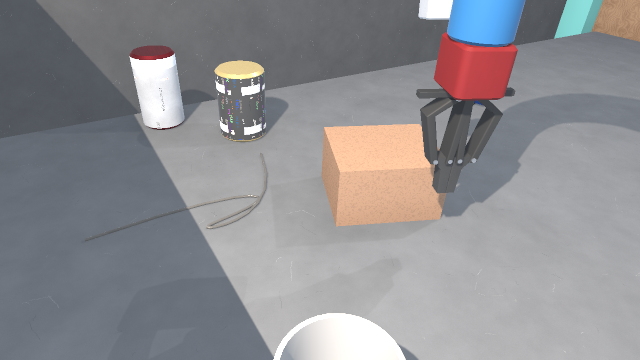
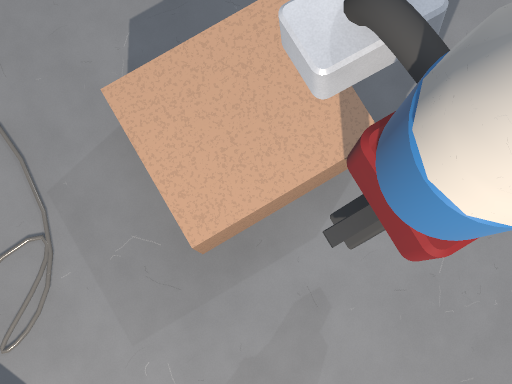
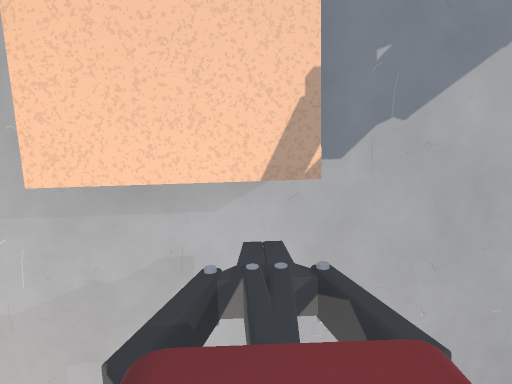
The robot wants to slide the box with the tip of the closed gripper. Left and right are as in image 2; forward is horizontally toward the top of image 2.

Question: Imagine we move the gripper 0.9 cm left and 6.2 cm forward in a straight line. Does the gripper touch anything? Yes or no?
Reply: Yes
